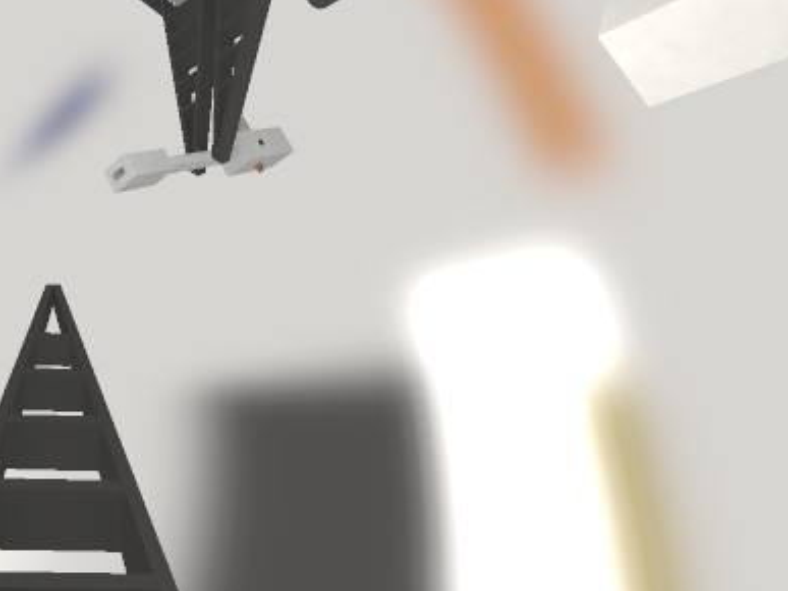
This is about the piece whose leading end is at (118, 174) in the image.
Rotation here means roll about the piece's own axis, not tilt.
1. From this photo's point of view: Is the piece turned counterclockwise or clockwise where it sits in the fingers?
counterclockwise

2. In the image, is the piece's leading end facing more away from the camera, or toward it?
toward

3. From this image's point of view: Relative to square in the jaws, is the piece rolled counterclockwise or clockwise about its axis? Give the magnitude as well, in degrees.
counterclockwise, 9 degrees
